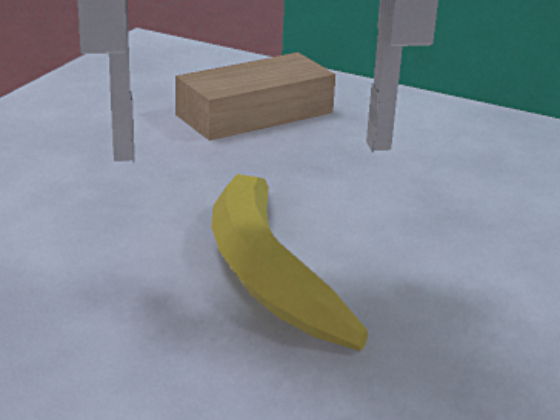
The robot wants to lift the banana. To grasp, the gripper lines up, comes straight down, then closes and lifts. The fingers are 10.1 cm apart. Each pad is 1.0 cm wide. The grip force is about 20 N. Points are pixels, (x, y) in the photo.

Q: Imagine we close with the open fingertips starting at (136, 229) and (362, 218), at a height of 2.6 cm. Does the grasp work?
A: No
